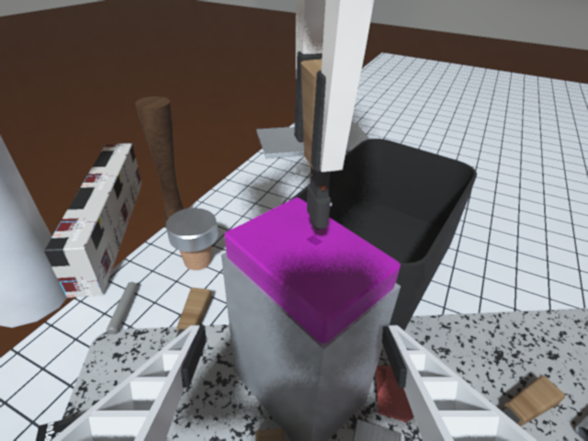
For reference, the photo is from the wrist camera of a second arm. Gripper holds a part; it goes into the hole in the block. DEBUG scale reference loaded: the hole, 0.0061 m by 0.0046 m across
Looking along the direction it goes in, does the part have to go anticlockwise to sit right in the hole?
Yes
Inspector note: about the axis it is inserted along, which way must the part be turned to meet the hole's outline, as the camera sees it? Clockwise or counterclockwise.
counterclockwise
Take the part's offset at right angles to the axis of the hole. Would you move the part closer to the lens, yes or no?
No
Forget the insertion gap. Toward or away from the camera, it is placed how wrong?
Too much toward the camera
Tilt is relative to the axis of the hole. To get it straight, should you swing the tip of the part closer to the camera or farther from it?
closer
